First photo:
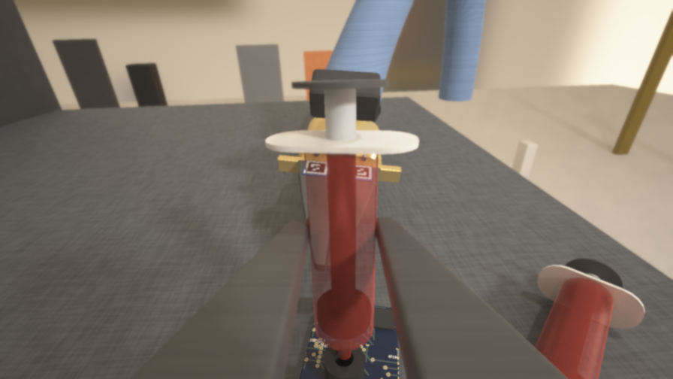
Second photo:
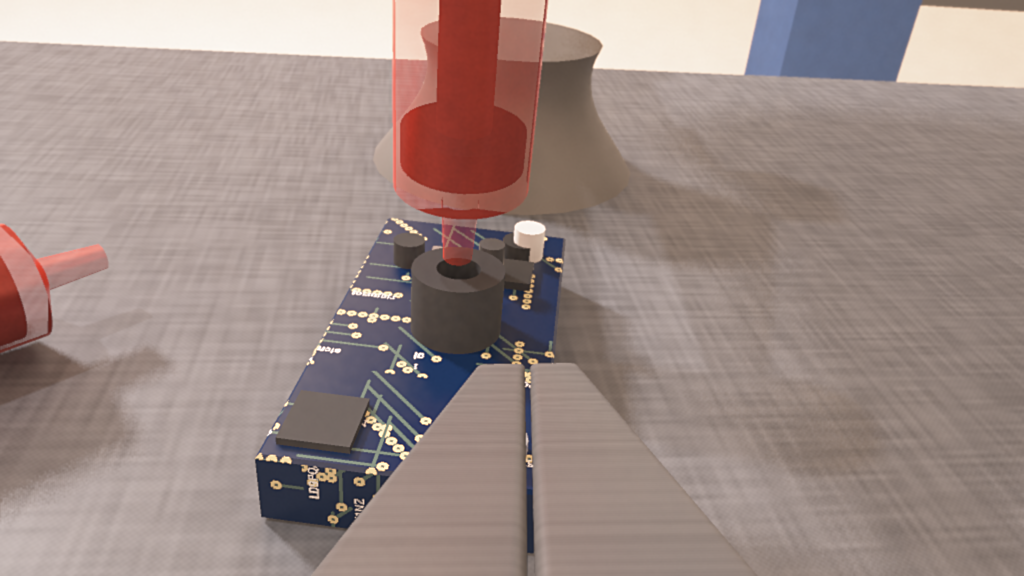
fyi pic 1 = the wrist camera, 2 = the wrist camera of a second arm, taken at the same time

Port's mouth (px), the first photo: (343, 357)
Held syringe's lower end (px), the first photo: (344, 354)
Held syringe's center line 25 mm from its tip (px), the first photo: (343, 301)
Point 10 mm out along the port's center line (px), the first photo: (343, 340)
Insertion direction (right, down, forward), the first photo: [0.02, 0.89, 0.46]
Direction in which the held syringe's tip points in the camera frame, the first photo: [0.02, 0.93, 0.36]
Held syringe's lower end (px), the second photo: (457, 257)
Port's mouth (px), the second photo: (458, 268)
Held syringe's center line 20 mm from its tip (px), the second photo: (463, 148)
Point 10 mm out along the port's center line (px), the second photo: (461, 214)
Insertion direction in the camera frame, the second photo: [-0.08, 0.86, 0.50]
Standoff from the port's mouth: 2 mm
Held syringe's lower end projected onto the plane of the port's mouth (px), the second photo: (456, 268)
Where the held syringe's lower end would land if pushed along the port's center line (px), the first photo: (344, 357)
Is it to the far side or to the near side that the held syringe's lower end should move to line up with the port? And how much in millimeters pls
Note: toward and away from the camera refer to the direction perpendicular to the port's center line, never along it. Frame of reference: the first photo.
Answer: 0 mm
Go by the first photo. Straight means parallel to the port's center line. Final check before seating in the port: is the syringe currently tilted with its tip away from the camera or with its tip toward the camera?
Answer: It is tilted with its tip 6° toward the camera.
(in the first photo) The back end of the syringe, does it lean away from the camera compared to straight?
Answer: Yes
